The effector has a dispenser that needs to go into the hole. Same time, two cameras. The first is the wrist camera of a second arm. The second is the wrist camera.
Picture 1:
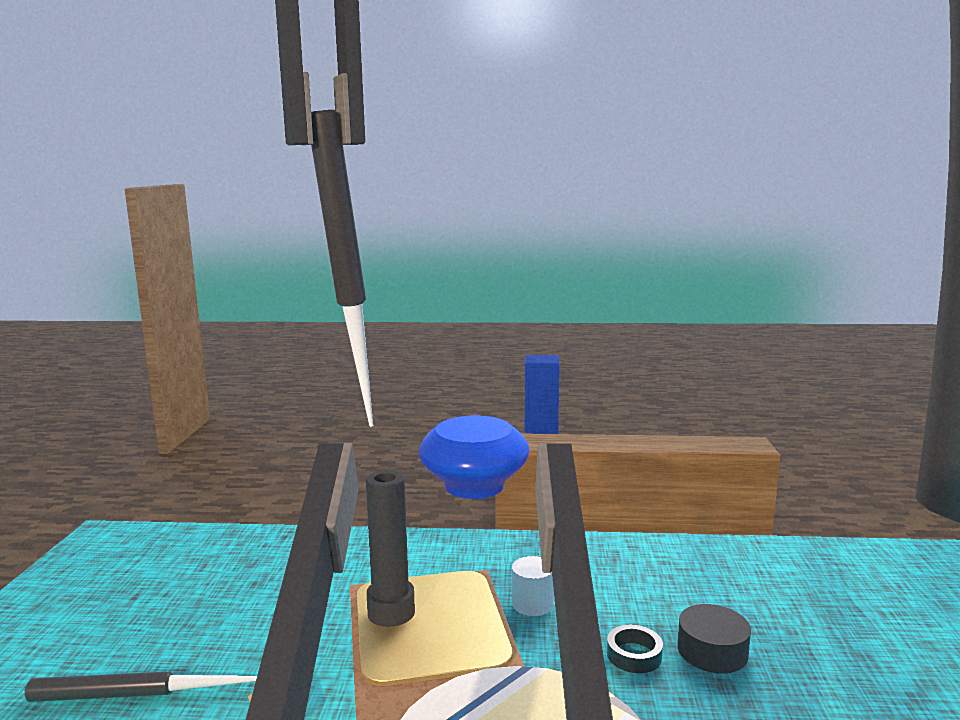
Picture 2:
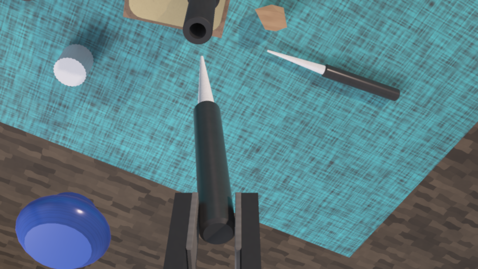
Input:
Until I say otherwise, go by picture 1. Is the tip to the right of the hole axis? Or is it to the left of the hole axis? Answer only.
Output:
Left
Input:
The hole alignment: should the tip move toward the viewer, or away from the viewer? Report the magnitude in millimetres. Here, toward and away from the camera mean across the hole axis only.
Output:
Toward, 3.2 mm
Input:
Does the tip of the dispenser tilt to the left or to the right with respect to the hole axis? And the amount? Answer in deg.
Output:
Right, 6°
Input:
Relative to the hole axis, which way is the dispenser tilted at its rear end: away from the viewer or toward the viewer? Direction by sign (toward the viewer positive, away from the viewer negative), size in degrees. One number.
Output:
2
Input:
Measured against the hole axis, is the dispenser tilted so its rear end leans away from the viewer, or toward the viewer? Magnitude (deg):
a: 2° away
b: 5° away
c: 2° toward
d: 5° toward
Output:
c
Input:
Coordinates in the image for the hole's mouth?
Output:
(385, 477)
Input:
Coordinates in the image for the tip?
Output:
(371, 425)
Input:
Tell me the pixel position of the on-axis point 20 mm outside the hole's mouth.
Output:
(382, 425)
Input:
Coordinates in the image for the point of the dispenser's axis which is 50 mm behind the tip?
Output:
(349, 289)
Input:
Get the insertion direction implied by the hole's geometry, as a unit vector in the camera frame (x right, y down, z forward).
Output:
[0.01, 0.97, 0.26]
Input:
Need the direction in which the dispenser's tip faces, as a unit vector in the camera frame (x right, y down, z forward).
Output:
[0.10, 0.95, 0.30]
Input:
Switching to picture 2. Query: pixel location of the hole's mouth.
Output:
(197, 30)
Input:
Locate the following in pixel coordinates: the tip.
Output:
(201, 57)
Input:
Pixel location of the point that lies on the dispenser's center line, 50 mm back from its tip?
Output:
(207, 118)
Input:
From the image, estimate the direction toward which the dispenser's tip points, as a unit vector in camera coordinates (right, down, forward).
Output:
[-0.10, -0.56, 0.82]
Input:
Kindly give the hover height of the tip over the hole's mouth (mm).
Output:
19.1 mm
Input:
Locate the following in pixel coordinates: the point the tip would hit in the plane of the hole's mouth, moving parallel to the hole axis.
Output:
(204, 39)
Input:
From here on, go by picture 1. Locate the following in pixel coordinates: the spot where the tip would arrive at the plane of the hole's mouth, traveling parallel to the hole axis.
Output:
(373, 474)
